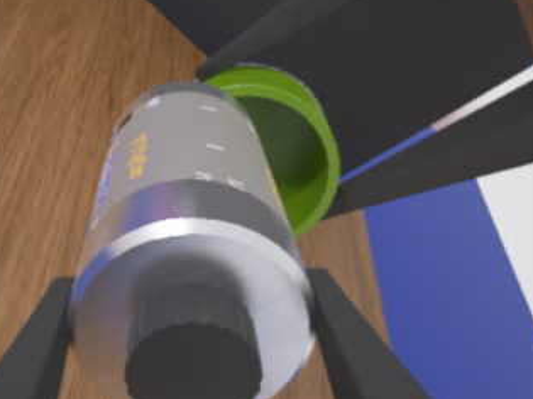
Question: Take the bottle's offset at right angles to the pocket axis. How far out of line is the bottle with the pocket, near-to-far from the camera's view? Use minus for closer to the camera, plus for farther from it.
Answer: -8.1 mm
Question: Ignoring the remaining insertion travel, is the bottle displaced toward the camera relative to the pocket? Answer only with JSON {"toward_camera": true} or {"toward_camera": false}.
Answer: {"toward_camera": true}
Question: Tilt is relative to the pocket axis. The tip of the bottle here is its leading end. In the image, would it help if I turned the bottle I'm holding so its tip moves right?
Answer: Yes
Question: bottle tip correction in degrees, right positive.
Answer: 5
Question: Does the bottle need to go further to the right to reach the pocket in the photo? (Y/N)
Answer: Y
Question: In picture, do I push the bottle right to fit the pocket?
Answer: Yes
